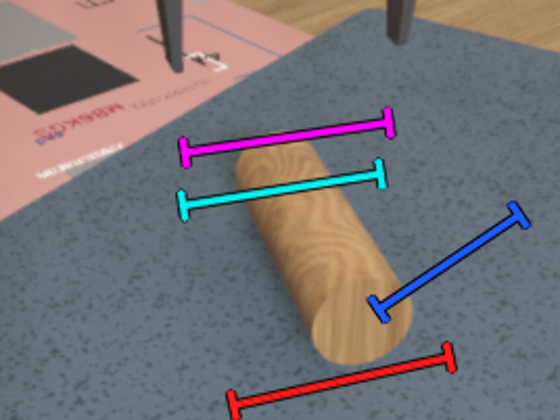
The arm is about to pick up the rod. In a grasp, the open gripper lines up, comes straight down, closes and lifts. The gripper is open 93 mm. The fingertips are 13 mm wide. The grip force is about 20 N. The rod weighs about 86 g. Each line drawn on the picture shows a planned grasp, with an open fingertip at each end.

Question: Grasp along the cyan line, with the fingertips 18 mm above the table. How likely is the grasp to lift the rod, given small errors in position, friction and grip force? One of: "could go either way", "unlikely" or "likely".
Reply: likely
